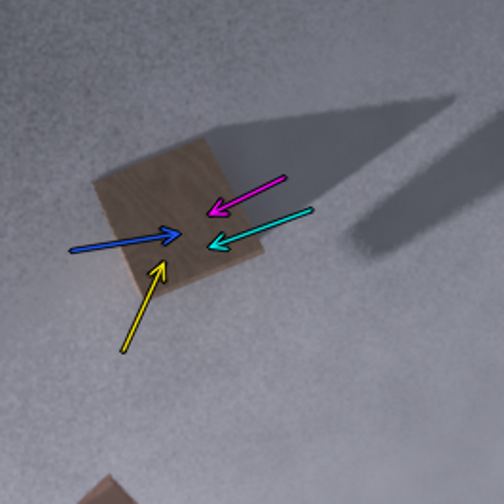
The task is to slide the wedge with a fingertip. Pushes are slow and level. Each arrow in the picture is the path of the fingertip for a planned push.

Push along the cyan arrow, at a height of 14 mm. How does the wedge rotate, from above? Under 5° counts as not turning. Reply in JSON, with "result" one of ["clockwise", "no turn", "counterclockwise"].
{"result": "clockwise"}
